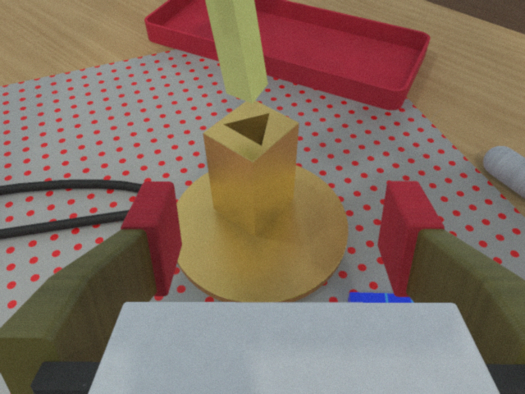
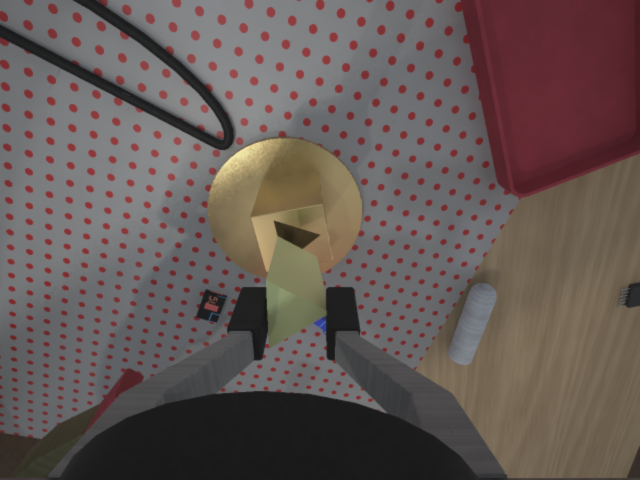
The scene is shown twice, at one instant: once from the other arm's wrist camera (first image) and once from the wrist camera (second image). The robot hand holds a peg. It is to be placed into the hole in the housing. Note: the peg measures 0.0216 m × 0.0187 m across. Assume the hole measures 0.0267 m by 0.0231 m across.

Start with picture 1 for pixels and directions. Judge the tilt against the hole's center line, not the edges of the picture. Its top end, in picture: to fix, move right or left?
right

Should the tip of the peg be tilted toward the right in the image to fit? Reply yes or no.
no

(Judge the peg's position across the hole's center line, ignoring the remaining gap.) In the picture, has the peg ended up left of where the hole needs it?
Yes

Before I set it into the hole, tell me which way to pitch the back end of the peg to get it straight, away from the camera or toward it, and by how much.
Toward the camera by 13°

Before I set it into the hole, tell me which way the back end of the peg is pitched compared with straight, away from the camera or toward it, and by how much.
Away from the camera by 13°

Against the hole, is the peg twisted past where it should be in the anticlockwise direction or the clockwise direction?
clockwise

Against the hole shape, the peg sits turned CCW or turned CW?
CW
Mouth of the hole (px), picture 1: x=251, y=127
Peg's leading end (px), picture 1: x=248, y=93
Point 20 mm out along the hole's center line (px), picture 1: x=250, y=96
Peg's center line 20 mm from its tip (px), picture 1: x=241, y=53
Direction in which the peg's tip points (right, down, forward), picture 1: [0.16, 0.79, 0.59]
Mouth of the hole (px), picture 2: x=292, y=239
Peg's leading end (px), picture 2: x=291, y=257
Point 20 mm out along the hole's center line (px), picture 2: x=292, y=257
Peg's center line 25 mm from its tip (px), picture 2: x=290, y=271
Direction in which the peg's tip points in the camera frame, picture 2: [-0.07, -0.19, 0.98]
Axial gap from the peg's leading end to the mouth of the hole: 21.4 mm
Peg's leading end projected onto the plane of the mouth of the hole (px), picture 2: x=292, y=238
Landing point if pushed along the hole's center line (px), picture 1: x=249, y=126

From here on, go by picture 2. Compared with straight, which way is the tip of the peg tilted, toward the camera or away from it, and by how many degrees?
Away from the camera, 16°

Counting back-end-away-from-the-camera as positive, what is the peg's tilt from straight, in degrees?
-16 degrees
